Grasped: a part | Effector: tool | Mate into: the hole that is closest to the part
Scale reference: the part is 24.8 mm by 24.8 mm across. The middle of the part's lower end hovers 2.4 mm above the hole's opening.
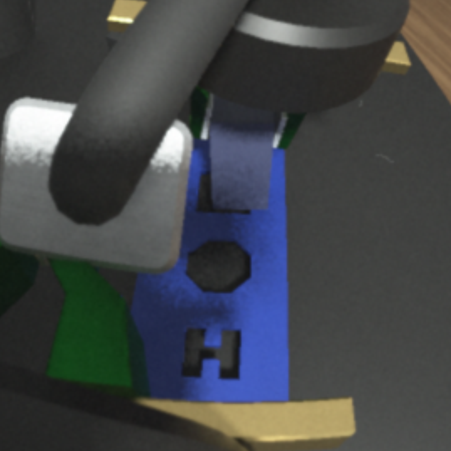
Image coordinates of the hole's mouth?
[224, 191]
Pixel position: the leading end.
[240, 189]
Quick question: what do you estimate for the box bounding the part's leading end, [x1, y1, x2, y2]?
[214, 171, 266, 209]
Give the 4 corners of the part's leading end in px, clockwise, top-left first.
[216, 171], [265, 172], [266, 209], [214, 208]
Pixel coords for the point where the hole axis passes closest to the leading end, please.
[224, 188]
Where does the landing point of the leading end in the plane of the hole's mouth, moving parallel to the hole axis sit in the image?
[240, 192]
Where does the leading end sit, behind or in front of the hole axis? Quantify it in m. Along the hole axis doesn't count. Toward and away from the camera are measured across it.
In front, 0.001 m
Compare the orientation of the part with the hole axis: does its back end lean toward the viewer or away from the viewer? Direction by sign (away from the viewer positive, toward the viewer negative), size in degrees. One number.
3
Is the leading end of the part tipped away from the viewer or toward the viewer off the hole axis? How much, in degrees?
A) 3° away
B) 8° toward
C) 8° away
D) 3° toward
D
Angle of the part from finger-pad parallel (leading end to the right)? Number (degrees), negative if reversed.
9
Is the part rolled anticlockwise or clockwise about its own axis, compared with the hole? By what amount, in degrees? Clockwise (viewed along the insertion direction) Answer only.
Anticlockwise, 2°
